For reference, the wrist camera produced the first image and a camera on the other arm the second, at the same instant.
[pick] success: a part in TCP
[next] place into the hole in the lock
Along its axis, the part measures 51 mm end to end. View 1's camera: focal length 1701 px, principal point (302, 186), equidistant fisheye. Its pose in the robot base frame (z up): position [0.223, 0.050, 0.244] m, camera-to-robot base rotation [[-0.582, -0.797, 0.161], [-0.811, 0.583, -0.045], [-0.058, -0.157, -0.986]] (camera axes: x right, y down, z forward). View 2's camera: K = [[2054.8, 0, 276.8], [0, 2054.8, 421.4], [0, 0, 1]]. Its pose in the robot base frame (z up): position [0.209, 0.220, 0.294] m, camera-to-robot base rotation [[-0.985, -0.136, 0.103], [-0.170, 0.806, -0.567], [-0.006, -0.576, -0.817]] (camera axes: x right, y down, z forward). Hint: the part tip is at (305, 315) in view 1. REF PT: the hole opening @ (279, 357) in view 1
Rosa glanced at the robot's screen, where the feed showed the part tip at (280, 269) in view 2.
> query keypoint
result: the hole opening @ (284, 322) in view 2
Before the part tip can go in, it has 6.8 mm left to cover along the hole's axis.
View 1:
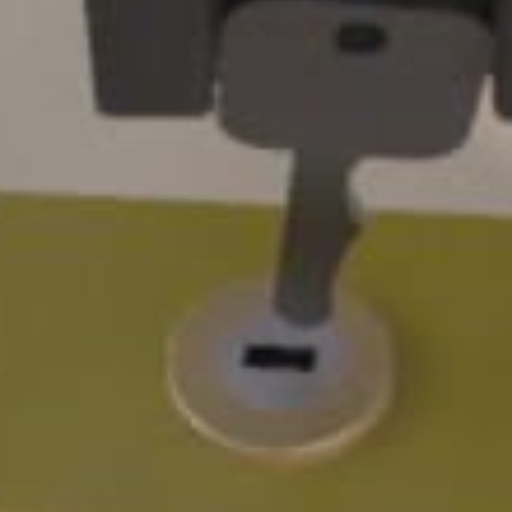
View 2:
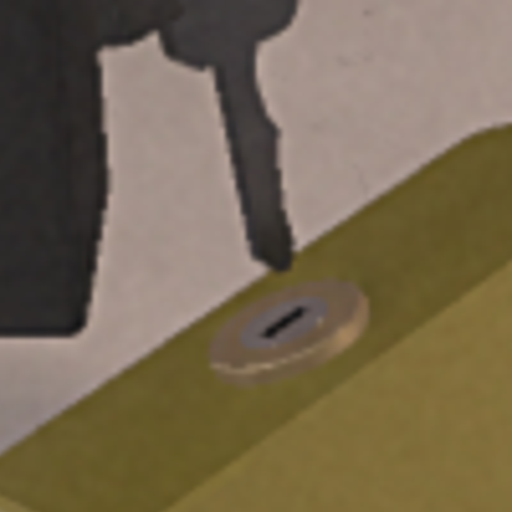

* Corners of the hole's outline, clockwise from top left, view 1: (244, 343), (317, 347), (314, 372), (241, 368)
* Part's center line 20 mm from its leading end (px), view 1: (325, 210)
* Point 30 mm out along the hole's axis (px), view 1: (270, 146)
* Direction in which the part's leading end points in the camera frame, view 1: [-0.08, 0.51, 0.85]
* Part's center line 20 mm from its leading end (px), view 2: (253, 133)
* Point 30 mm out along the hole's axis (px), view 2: (197, 124)
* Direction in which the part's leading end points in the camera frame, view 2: [0.17, 0.82, 0.54]
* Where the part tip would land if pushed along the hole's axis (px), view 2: (298, 312)
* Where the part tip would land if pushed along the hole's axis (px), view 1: (306, 358)
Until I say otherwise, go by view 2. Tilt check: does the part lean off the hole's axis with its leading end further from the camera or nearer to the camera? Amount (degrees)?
7 degrees further
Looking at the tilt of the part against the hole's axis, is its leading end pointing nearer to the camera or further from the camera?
Further
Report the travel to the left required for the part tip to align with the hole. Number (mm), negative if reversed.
+2
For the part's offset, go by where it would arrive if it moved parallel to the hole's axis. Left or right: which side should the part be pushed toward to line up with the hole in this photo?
left
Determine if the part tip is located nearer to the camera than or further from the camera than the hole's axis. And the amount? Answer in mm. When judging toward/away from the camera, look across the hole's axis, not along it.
1 mm further
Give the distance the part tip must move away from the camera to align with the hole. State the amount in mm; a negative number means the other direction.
-1
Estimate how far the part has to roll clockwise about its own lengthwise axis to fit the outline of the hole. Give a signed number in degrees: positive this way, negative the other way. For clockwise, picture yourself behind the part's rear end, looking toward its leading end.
+3
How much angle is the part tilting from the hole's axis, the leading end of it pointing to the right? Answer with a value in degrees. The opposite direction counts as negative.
-11
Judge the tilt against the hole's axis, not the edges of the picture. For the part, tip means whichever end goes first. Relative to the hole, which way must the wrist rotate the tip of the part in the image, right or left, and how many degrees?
Right, 11 degrees
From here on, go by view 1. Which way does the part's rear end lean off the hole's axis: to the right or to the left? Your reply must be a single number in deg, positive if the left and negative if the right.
-5
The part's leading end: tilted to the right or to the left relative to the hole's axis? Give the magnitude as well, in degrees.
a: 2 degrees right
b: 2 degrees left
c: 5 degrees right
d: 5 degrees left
d
